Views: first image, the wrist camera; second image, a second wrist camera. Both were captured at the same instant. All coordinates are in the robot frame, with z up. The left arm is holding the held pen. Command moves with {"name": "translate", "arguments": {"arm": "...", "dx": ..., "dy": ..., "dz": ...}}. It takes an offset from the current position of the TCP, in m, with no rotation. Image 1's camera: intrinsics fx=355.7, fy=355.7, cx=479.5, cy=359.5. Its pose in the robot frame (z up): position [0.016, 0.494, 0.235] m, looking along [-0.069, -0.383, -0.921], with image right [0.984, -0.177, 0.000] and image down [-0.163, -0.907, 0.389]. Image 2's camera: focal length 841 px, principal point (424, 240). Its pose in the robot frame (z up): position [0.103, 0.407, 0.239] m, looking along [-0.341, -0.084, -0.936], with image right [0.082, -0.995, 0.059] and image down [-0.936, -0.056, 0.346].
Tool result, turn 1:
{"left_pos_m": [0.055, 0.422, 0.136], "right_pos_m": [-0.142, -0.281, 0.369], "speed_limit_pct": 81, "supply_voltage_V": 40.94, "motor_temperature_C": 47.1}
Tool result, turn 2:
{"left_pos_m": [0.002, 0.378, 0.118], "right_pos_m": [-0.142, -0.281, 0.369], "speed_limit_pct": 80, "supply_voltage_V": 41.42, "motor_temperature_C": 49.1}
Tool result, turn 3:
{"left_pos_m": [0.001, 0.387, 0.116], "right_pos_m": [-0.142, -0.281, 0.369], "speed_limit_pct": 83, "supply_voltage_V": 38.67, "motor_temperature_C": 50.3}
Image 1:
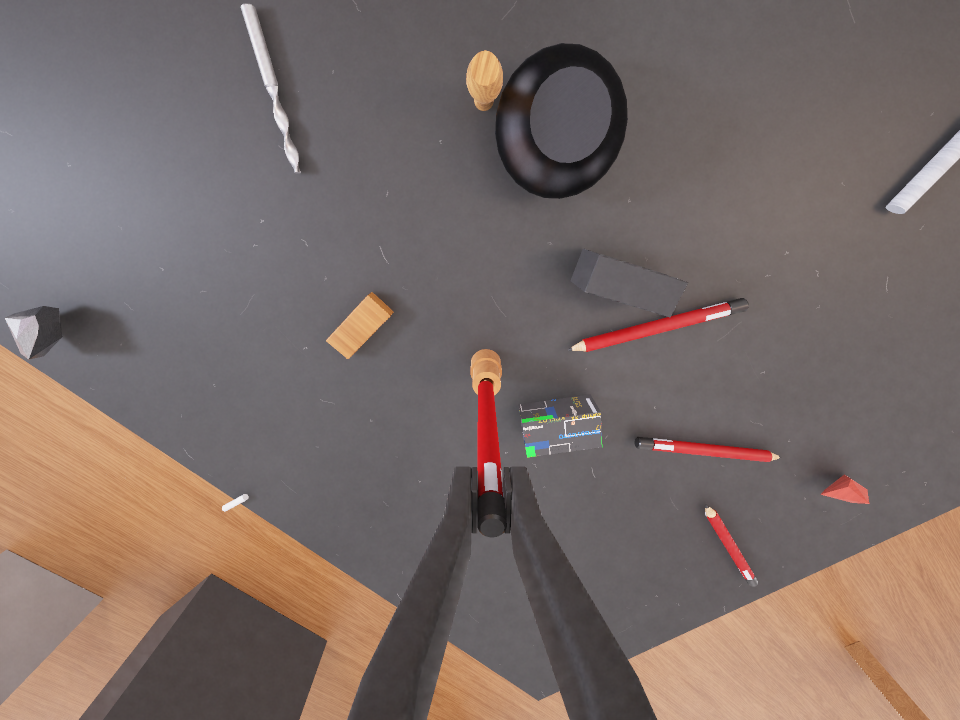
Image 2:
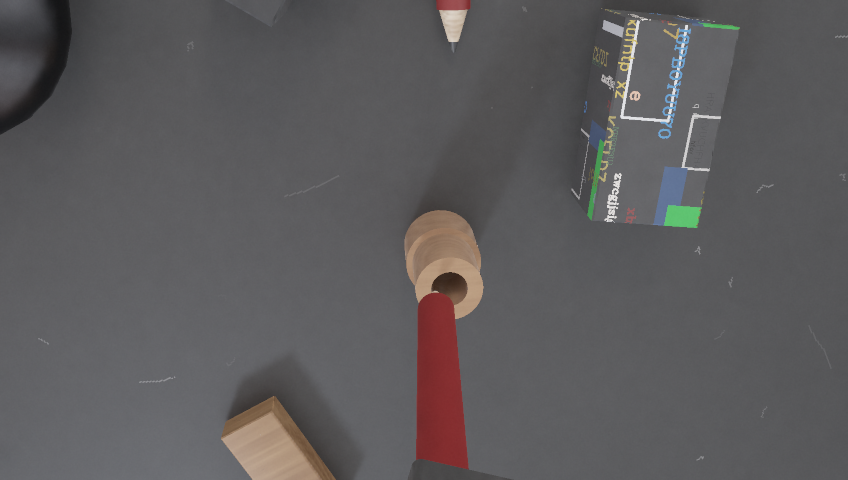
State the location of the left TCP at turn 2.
[0.002, 0.378, 0.118]
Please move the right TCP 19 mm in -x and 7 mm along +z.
{"name": "translate", "arguments": {"arm": "right", "dx": -0.019, "dy": 0.000, "dz": 0.007}}
